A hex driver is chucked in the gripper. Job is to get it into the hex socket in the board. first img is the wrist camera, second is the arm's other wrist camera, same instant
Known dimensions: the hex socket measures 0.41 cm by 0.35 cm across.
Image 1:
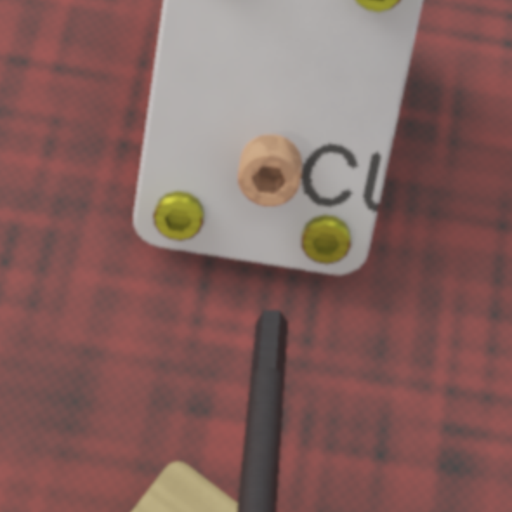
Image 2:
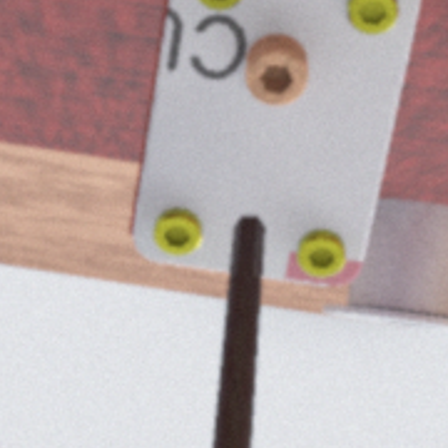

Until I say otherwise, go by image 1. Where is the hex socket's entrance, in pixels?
(268, 180)

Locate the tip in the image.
(272, 321)

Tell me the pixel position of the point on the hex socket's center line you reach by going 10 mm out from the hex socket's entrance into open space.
(263, 224)

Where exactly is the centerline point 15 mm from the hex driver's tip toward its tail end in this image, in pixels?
(264, 415)

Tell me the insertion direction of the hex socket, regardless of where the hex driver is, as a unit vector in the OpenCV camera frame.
[0.01, -0.39, 0.92]

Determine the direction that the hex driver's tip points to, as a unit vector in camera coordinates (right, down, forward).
[0.00, -0.37, 0.93]

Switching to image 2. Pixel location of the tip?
(249, 226)

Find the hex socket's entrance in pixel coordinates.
(276, 79)

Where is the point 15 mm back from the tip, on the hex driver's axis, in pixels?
(242, 322)

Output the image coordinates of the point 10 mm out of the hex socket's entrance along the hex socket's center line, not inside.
(274, 120)

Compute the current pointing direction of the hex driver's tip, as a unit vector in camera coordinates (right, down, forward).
[0.00, -0.37, 0.93]

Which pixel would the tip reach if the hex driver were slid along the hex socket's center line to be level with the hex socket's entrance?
(258, 86)

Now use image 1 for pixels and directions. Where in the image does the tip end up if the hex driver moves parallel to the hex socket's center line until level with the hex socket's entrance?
(286, 173)

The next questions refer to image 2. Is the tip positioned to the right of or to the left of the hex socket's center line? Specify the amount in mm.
left, 2.0 mm

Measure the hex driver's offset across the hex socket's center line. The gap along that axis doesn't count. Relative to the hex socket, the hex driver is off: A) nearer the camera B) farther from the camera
B

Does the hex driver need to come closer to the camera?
Yes.

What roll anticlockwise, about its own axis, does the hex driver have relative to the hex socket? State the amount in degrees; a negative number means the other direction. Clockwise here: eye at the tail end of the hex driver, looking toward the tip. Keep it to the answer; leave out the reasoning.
10

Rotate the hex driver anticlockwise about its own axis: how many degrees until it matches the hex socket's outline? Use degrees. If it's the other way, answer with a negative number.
-10

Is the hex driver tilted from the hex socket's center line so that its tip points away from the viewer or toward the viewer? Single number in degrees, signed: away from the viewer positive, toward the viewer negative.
-1

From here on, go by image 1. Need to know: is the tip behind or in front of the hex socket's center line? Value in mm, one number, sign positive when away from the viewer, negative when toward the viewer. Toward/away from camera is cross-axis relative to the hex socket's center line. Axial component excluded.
-1.2
